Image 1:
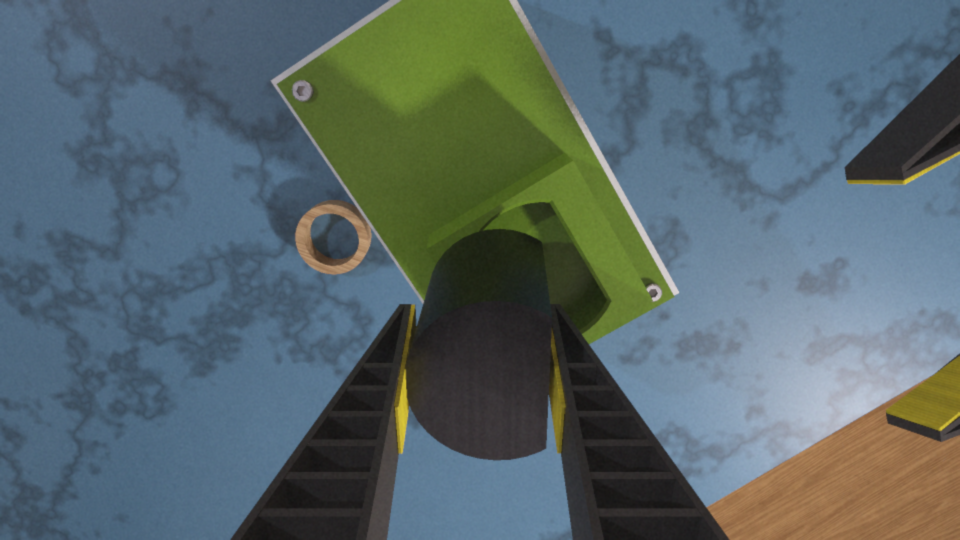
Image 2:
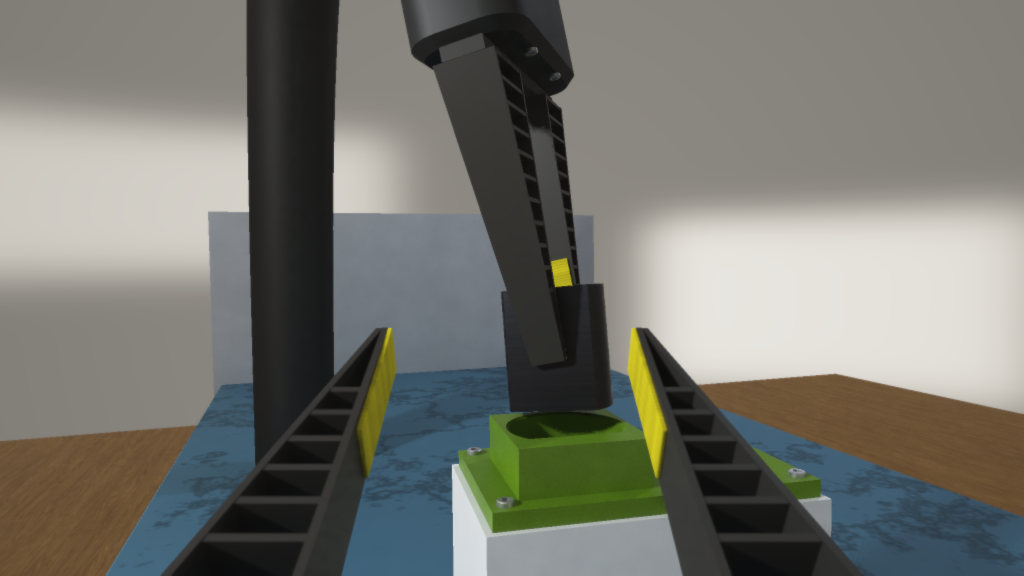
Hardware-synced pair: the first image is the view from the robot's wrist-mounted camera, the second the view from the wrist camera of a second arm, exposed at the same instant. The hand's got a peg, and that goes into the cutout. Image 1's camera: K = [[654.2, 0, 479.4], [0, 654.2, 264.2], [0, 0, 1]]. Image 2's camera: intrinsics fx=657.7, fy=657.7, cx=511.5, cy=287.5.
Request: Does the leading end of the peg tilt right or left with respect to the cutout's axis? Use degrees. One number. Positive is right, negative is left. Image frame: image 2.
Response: +4
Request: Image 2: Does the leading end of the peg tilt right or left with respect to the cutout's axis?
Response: right
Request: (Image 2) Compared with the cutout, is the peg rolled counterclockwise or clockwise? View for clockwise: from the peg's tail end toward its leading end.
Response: clockwise
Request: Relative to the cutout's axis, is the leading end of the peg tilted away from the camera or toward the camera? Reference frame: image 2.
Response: toward
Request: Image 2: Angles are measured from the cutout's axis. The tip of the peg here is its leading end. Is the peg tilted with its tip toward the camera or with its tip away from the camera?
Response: It's tilted 4° with its tip toward the camera.
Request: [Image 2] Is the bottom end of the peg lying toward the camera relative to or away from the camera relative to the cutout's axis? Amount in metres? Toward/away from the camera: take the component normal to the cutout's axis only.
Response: away, 0.0127 m
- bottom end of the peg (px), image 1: x=499, y=296
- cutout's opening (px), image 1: x=541, y=275
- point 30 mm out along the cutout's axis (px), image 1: x=553, y=313
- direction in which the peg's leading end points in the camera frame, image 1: [0.04, -0.37, 0.93]
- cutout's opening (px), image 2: x=565, y=425
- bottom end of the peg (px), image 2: x=561, y=406
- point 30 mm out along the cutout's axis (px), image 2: x=565, y=344
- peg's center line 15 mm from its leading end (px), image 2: x=558, y=367
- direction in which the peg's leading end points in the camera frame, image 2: [0.08, 1.00, -0.03]
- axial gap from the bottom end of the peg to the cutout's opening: 0.0043 m
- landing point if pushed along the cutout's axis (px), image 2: x=561, y=417
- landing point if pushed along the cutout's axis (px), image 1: x=498, y=291
